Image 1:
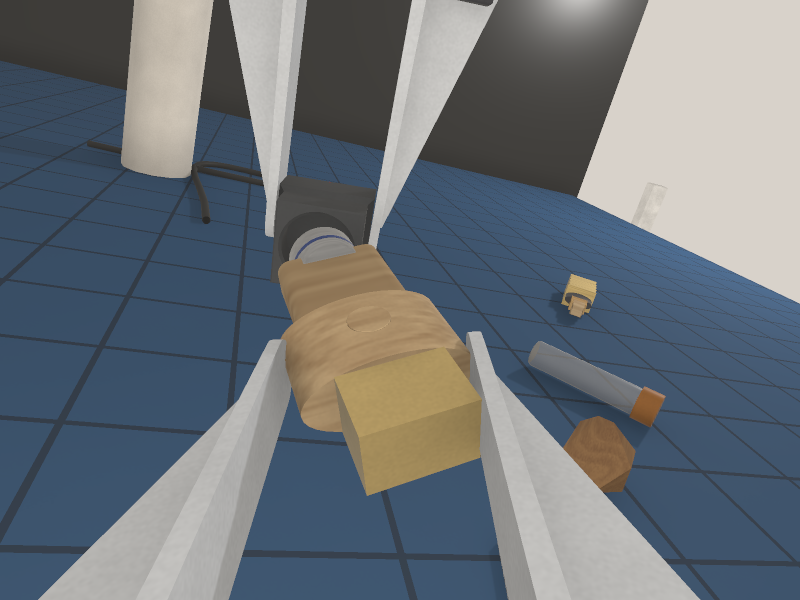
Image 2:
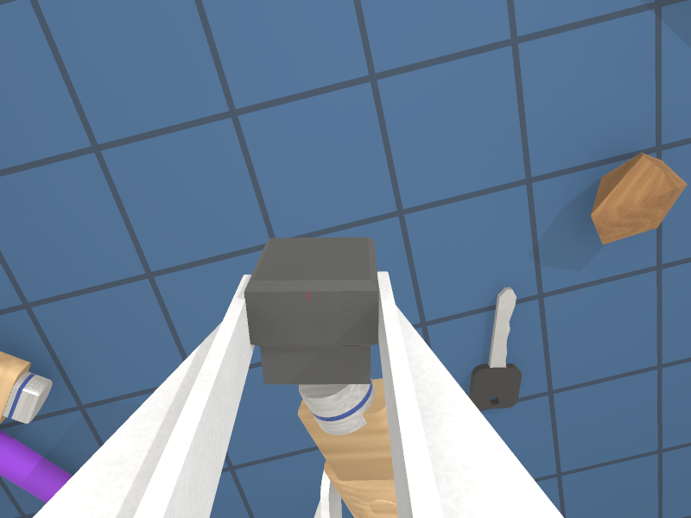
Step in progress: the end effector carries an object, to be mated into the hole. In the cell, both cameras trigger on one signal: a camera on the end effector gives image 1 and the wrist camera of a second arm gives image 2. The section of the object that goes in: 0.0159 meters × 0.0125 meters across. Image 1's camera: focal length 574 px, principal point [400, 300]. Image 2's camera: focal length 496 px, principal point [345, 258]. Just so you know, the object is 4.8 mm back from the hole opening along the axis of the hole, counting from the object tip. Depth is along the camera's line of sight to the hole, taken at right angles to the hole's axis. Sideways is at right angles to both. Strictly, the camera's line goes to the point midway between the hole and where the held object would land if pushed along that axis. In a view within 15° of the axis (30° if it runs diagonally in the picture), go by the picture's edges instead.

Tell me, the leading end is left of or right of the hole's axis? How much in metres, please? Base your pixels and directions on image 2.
0.0017 m right
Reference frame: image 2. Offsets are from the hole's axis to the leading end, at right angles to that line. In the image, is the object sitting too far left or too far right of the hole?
Right
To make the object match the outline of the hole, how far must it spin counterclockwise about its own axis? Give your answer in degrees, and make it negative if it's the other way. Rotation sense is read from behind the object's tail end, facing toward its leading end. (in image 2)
-15
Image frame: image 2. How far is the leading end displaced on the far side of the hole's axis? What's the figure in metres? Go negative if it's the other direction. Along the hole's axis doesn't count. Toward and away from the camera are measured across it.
-0.0004
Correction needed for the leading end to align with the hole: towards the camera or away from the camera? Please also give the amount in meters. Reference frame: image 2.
0.0004 m away
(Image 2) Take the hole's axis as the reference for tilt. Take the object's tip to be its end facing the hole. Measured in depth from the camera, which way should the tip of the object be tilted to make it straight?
Away from the camera
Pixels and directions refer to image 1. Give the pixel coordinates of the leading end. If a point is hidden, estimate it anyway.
[321, 255]
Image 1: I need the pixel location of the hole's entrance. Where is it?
[316, 249]
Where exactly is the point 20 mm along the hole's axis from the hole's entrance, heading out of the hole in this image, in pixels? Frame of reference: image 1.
[304, 278]
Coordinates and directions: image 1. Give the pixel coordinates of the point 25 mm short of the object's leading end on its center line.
[349, 308]
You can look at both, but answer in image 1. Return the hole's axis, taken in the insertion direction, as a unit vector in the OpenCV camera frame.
[0.00, -0.40, 0.92]
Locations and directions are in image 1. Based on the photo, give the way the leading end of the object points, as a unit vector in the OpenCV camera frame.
[-0.34, -0.50, 0.80]
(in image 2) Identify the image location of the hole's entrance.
[320, 354]
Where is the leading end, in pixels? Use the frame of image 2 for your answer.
[329, 372]
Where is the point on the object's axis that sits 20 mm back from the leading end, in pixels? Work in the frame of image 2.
[361, 430]
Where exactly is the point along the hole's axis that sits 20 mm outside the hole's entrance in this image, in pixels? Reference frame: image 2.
[324, 424]
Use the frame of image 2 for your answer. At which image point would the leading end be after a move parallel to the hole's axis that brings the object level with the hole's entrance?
[328, 355]
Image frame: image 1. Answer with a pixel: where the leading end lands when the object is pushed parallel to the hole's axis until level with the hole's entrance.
[323, 249]
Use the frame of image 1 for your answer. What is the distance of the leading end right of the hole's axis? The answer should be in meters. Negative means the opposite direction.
0.0016
